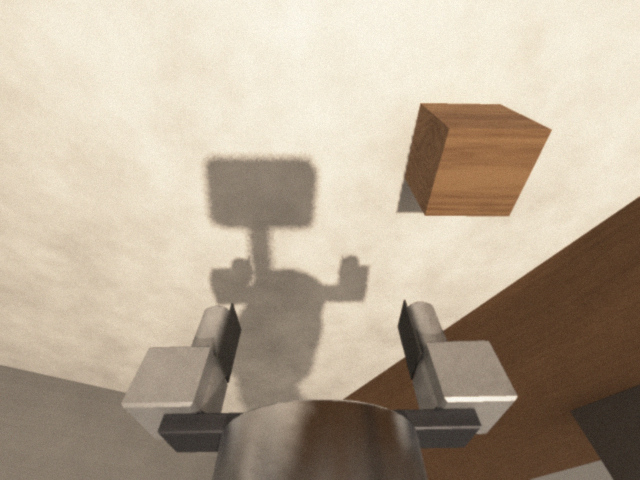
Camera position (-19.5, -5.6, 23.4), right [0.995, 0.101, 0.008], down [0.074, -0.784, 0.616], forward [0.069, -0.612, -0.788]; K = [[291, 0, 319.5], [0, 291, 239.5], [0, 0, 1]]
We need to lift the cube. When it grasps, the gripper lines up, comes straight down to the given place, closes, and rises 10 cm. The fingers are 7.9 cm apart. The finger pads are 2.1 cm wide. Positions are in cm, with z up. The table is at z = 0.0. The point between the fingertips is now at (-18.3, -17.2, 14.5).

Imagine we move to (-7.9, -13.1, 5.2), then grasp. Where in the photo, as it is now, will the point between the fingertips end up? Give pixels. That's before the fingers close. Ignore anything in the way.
(475, 173)

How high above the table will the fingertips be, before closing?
5.2 cm

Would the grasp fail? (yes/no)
no
